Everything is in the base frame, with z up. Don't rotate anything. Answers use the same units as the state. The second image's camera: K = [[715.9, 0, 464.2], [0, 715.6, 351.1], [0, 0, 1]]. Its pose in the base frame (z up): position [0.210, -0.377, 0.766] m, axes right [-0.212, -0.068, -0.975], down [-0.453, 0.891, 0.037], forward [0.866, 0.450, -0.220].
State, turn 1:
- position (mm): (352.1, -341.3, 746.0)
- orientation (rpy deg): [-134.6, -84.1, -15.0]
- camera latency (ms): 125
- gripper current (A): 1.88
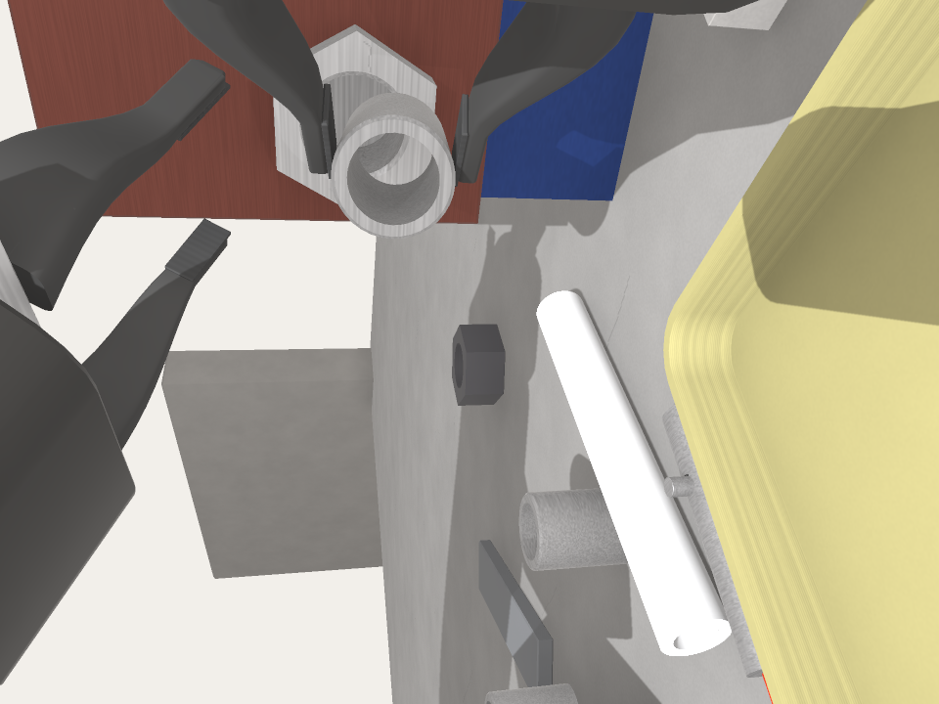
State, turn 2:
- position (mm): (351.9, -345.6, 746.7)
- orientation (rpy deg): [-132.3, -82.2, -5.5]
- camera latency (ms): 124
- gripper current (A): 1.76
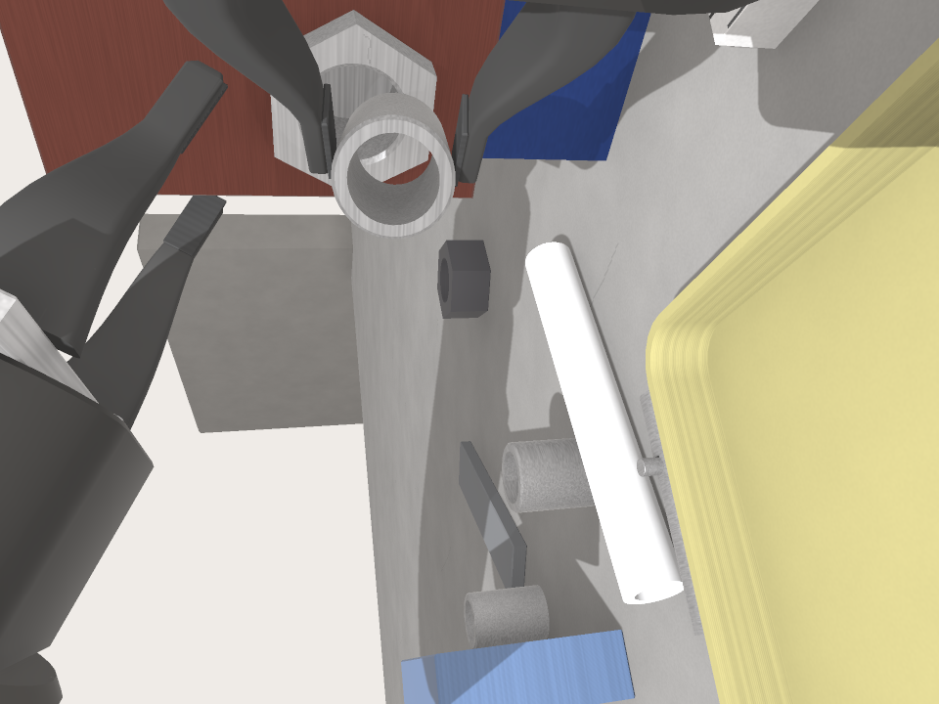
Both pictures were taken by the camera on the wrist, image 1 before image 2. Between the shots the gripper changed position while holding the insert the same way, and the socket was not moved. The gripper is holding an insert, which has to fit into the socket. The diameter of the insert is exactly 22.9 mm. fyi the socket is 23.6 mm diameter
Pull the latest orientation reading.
[-132.3, -82.2, -5.5]
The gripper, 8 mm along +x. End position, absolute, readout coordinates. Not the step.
(359.9, -345.6, 746.7)
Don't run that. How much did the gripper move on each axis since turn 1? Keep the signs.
(-0.2, -4.3, 0.7)
